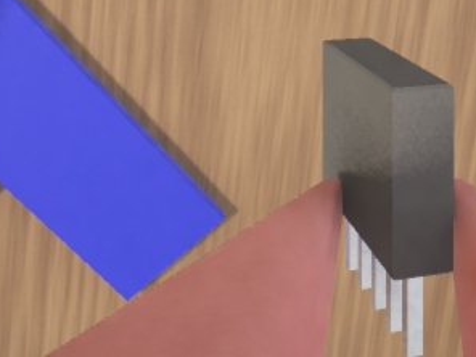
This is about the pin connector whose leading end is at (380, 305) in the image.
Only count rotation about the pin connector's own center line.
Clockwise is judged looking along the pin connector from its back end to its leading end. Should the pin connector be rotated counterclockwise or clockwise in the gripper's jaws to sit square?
Clockwise

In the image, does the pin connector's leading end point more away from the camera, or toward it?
Away

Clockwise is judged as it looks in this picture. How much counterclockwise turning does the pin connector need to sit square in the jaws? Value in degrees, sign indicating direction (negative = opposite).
-18

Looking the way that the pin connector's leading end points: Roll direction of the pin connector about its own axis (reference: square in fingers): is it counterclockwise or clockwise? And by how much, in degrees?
Counterclockwise, 18 degrees
